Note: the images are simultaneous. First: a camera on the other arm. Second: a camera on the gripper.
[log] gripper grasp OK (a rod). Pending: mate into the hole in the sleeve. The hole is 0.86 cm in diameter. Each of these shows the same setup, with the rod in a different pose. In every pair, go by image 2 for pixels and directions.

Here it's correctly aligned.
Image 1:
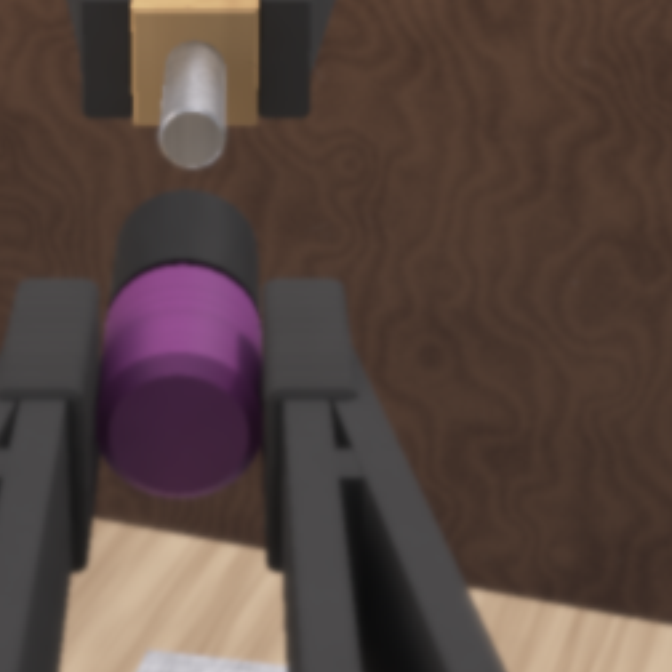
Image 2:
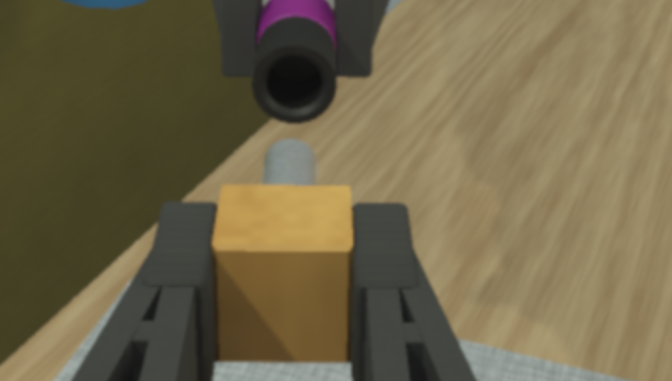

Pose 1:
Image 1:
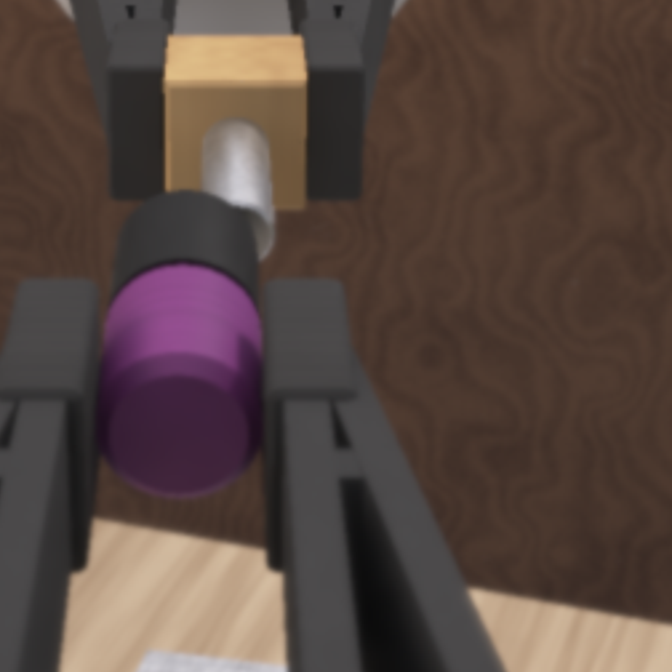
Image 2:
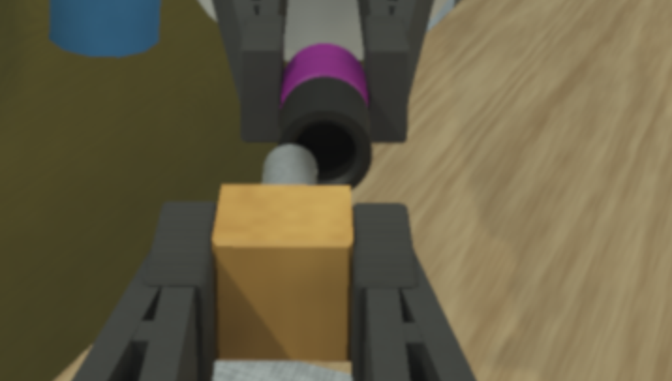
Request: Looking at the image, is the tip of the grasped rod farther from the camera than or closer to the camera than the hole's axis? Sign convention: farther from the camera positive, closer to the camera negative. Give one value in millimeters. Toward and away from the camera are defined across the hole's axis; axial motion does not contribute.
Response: 0

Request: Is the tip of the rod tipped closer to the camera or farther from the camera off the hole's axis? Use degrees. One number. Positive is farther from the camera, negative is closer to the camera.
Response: 0
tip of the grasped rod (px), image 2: (290, 167)
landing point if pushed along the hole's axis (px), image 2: (291, 155)
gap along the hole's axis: 4 mm

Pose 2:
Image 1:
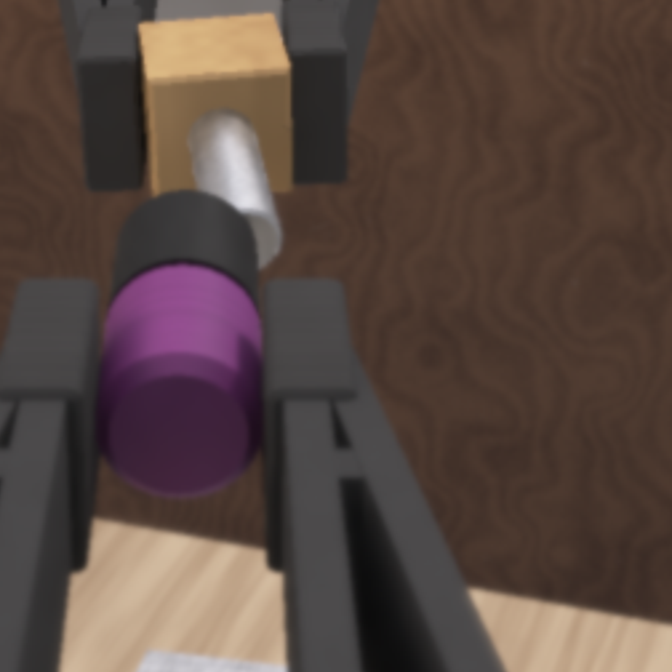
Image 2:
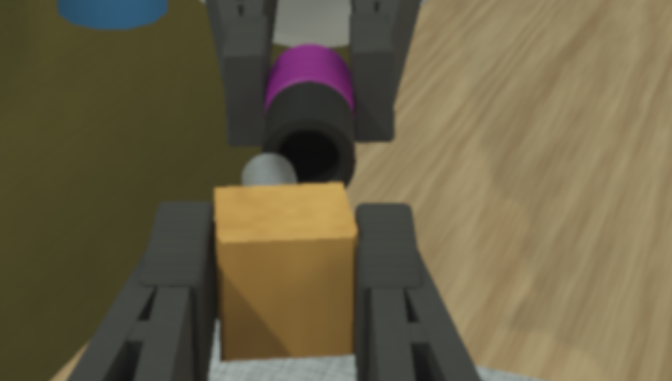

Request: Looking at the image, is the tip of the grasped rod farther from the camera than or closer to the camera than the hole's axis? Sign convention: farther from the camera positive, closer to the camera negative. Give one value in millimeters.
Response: 1

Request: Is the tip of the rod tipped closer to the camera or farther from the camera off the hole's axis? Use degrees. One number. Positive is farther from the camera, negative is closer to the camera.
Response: 6
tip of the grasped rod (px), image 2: (268, 177)
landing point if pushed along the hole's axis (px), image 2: (269, 166)
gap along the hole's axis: 3 mm

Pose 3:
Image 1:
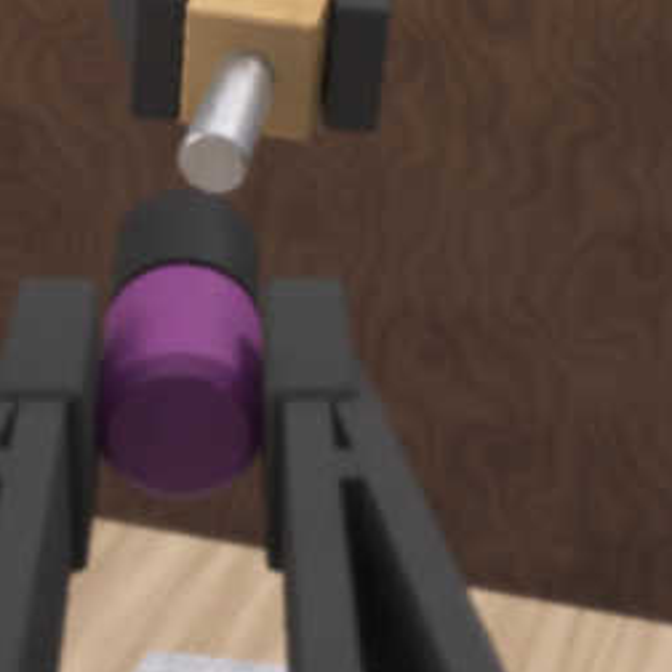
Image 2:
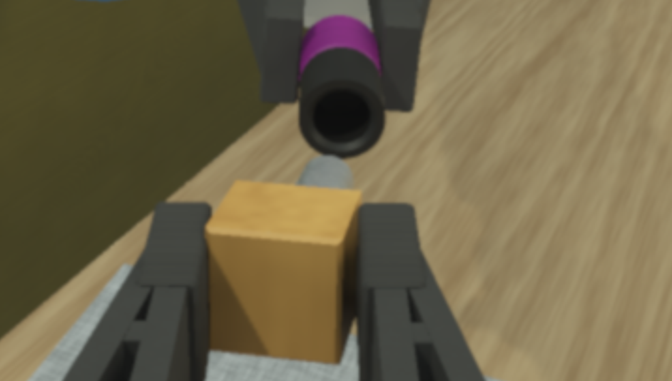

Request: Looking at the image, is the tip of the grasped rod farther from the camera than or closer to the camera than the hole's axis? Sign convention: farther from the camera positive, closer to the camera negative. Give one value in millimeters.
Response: 0

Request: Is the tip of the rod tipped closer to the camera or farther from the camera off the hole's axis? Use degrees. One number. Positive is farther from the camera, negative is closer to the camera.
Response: 6
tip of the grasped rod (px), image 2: (328, 179)
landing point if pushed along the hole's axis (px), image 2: (327, 118)
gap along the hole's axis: 19 mm

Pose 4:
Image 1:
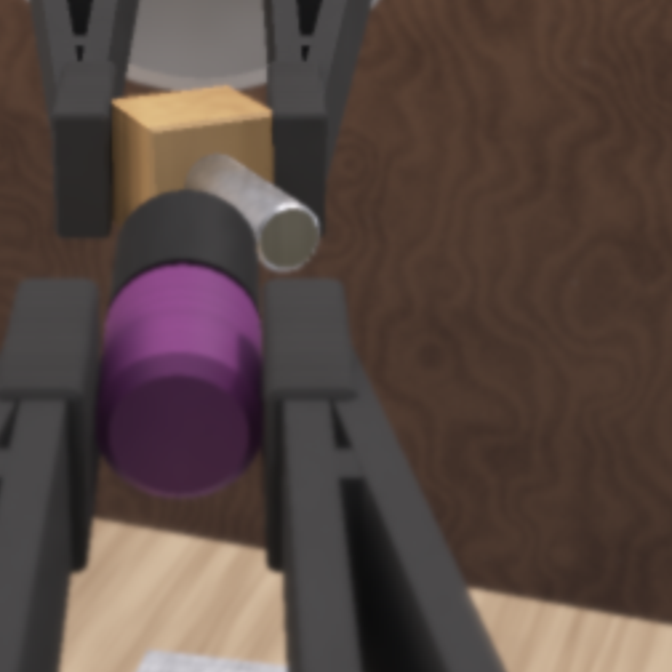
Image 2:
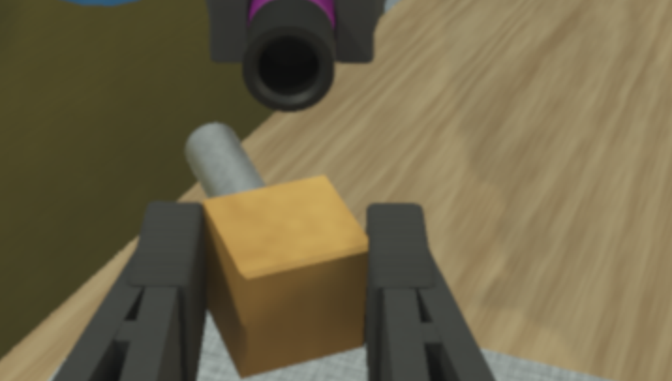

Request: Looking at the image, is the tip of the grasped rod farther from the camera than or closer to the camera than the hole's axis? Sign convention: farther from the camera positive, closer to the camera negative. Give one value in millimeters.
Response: 6

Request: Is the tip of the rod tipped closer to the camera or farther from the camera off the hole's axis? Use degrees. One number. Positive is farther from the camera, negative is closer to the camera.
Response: -6
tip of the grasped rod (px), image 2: (210, 145)
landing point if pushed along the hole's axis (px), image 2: (218, 103)
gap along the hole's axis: 13 mm

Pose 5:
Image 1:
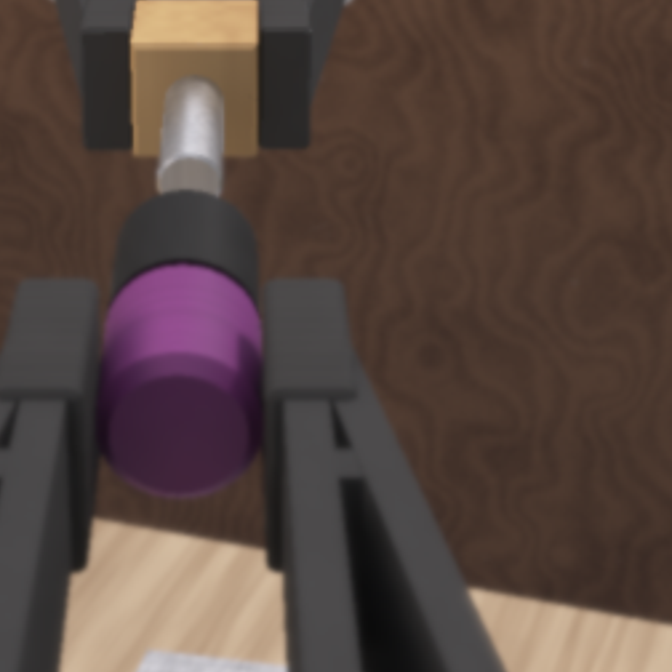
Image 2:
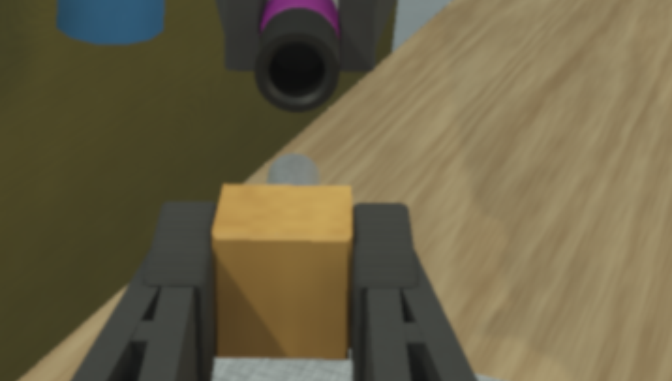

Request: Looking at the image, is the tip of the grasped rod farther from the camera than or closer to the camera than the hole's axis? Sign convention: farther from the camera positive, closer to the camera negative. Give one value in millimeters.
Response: 5

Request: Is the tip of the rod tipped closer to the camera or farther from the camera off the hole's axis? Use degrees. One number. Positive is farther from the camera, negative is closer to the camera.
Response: 3
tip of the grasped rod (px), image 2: (293, 177)
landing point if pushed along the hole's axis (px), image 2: (298, 105)
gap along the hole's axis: 26 mm
